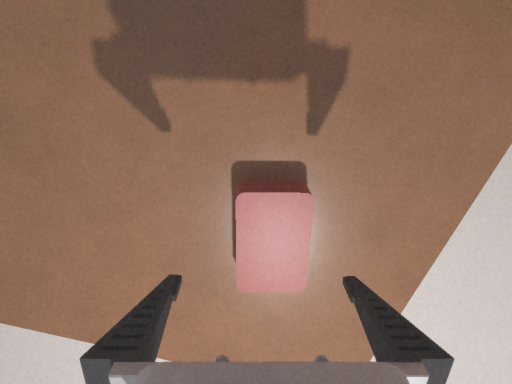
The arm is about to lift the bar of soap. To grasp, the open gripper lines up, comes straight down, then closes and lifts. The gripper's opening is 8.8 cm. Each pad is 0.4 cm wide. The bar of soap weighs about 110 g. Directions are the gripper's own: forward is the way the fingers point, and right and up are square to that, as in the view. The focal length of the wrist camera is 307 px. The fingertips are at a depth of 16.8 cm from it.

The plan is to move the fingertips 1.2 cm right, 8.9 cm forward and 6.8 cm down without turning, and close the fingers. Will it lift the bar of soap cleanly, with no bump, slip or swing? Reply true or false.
false

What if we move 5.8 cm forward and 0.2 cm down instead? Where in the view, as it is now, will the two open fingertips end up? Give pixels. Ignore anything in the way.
[198, 229] and [319, 231]

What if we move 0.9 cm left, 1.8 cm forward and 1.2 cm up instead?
[172, 240] and [321, 242]

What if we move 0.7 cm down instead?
[182, 288] and [340, 289]

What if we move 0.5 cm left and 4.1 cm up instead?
[166, 209] and [342, 211]

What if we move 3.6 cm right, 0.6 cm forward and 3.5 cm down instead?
[246, 319] and [389, 320]

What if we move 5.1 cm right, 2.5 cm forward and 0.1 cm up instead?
[273, 252] and [411, 253]

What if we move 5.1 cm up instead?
[175, 189] and [356, 193]

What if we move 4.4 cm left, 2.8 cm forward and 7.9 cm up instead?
[100, 121] and [266, 125]
